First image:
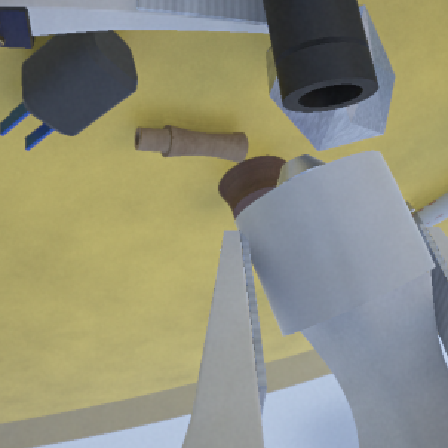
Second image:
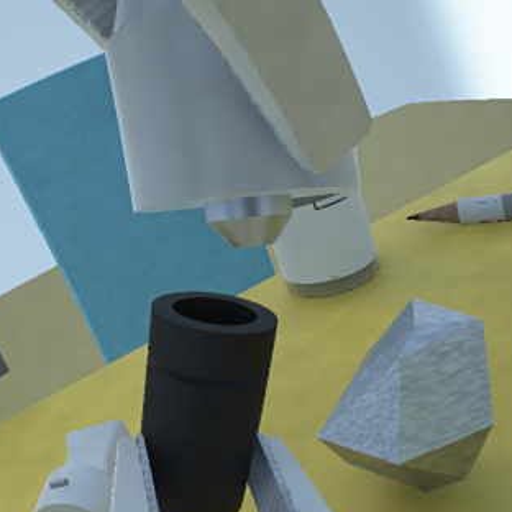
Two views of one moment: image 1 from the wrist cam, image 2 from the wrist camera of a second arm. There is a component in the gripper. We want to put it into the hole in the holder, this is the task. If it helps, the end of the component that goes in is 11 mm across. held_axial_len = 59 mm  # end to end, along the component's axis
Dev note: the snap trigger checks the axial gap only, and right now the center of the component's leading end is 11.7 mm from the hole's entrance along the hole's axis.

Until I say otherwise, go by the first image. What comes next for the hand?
Tilt the component's tail end 15.7° to the left and 2.9° further from the camera, pivoting on its leading end. Move the component 8.7 mm to the right and 2.9 mm further from the camera. Then guide it straight in.
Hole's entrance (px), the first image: (330, 96)
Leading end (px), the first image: (295, 161)
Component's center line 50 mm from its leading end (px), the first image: (409, 420)
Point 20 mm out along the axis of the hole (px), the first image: (350, 200)
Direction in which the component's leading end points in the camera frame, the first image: [-0.38, -0.89, 0.26]
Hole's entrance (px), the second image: (215, 310)
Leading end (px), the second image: (253, 245)
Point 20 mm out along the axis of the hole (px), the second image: (227, 171)
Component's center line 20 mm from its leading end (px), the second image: (228, 89)
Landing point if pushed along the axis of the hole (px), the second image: (243, 333)
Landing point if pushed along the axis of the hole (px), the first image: (284, 100)
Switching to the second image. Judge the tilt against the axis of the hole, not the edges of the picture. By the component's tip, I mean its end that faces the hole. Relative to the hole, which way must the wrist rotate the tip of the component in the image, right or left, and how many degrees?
Left, 13.2 degrees
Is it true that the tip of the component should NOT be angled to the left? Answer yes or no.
no
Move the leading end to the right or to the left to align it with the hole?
Left
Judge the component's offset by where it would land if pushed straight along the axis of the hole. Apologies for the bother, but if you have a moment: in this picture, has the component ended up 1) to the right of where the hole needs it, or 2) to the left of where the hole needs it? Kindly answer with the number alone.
1
